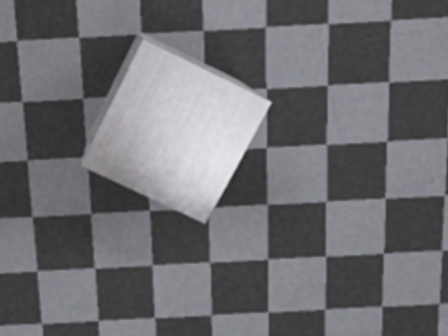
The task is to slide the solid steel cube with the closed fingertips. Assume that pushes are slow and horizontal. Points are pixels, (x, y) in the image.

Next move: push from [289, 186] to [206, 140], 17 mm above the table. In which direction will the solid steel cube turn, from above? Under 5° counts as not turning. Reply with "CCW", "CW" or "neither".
neither
